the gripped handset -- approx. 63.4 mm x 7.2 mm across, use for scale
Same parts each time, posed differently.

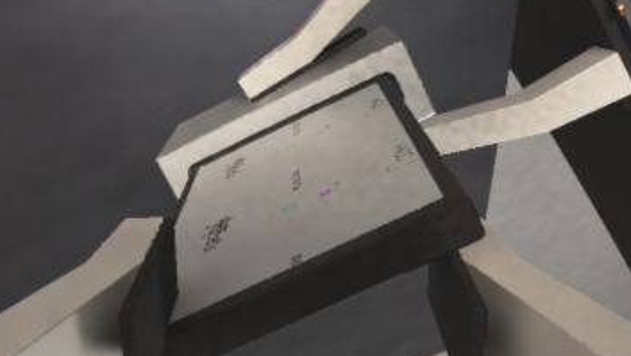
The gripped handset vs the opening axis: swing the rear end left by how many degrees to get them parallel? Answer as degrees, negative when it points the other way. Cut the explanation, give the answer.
0
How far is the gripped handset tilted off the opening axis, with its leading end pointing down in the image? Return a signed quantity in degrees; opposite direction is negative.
0
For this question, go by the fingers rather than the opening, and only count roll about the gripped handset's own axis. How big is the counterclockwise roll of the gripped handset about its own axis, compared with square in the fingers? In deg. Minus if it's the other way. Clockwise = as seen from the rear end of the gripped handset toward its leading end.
26
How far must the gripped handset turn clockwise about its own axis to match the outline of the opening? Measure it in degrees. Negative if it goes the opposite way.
0
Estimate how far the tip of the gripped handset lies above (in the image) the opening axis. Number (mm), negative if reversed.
1.0
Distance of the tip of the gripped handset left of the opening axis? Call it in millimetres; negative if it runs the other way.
0.6
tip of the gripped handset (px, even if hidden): x=292, y=132

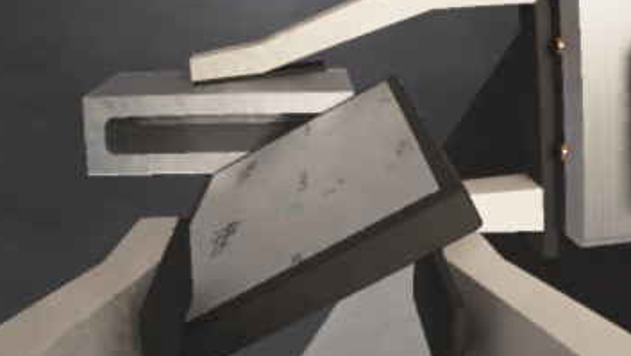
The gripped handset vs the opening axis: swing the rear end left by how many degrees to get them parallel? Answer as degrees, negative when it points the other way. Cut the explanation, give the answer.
-1
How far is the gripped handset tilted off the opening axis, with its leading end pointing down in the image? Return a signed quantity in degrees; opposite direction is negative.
0
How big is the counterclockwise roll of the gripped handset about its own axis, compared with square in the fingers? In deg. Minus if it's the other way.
29
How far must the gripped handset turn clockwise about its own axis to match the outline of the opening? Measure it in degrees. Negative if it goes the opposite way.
29
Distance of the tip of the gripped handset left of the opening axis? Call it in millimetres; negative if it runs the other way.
-25.7
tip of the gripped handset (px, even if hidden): x=305, y=135

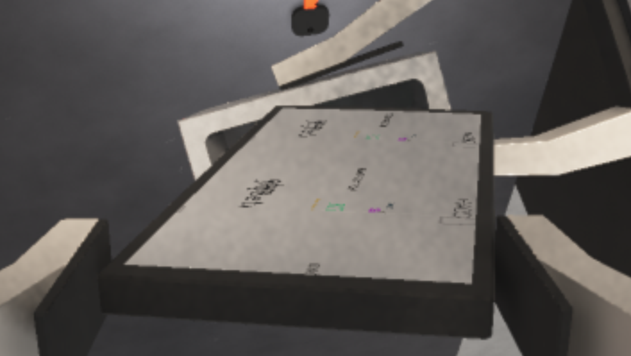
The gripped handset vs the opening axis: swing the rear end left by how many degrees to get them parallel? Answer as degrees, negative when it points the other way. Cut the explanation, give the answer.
-10
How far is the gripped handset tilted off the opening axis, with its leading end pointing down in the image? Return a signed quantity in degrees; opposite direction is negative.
-9
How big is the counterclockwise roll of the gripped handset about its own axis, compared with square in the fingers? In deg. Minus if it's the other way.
1
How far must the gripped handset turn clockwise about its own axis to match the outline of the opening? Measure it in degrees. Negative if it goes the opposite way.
-15
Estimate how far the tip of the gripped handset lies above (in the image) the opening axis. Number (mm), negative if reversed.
2.2
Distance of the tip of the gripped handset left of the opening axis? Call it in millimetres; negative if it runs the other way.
-19.1
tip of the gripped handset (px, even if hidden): x=382, y=119

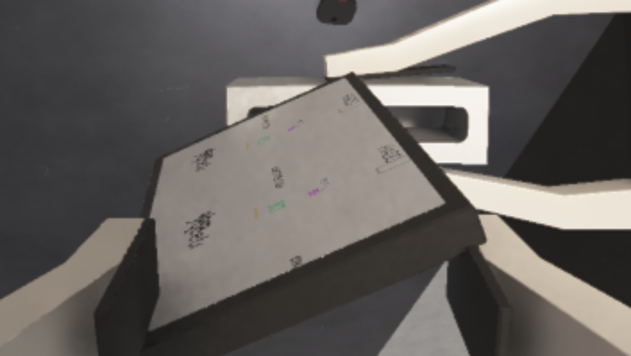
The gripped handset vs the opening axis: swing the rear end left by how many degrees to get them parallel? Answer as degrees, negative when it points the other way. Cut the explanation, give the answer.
5
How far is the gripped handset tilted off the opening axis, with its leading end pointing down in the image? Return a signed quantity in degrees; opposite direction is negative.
-6
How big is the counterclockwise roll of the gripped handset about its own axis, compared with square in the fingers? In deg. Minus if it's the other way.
23
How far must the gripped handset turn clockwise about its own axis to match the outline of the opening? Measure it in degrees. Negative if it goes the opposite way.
23
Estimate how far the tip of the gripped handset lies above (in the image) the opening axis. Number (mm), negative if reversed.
1.0
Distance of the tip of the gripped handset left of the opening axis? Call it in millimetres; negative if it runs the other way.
29.9
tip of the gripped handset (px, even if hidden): x=258, y=125

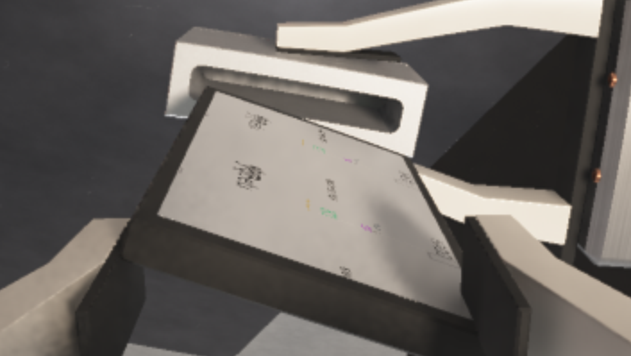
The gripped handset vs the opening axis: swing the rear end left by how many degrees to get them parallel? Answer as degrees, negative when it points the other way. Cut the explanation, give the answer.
0
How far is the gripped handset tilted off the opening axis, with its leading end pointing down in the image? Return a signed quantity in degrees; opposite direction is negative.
0
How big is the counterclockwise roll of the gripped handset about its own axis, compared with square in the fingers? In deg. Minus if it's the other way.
-20
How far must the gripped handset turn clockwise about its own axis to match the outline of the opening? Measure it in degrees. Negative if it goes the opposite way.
-10
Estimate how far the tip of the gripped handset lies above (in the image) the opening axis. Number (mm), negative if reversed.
-5.9
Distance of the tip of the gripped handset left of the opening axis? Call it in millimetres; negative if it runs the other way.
-2.6
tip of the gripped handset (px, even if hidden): x=305, y=131

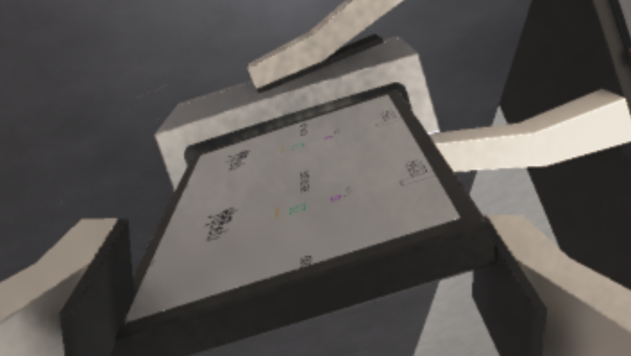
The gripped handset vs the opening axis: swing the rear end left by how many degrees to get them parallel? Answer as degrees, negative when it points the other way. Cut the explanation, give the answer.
0
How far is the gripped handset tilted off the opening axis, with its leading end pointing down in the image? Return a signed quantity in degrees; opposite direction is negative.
0
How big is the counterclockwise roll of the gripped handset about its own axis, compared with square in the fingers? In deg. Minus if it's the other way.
18
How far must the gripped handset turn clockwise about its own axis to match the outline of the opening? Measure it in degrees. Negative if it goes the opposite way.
1
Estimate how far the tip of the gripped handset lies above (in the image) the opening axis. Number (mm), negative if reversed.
-0.3
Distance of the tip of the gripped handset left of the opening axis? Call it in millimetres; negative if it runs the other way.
-0.1
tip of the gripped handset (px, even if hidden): x=297, y=133

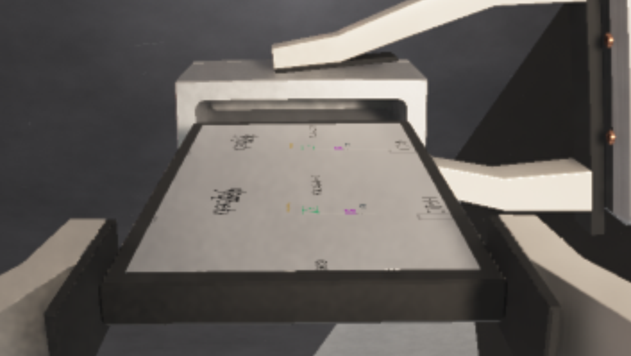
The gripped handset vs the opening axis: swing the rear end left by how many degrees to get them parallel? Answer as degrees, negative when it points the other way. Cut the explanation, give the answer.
0
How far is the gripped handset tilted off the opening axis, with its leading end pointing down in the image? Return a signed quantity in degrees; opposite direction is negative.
0
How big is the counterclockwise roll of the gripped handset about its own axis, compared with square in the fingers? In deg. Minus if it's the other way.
0
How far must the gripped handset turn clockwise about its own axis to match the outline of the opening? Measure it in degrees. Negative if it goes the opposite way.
0
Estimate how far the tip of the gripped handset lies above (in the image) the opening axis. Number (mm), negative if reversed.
0.0
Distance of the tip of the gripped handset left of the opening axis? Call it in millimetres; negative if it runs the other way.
0.0
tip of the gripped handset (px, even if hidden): x=301, y=133

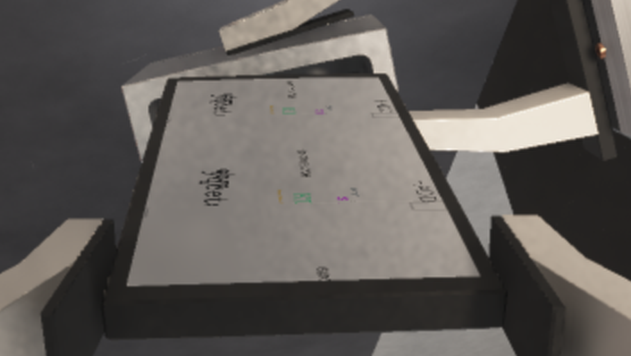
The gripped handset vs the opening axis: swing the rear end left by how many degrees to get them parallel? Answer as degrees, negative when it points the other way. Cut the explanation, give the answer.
3
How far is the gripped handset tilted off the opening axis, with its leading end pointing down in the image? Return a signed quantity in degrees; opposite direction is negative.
-7
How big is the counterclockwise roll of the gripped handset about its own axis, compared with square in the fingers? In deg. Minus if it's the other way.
0
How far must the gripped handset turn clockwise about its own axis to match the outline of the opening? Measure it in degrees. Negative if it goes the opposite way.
-12
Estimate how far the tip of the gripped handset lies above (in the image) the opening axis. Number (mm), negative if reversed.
3.8
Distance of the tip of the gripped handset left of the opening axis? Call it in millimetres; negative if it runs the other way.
-5.3
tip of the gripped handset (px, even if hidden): x=277, y=86
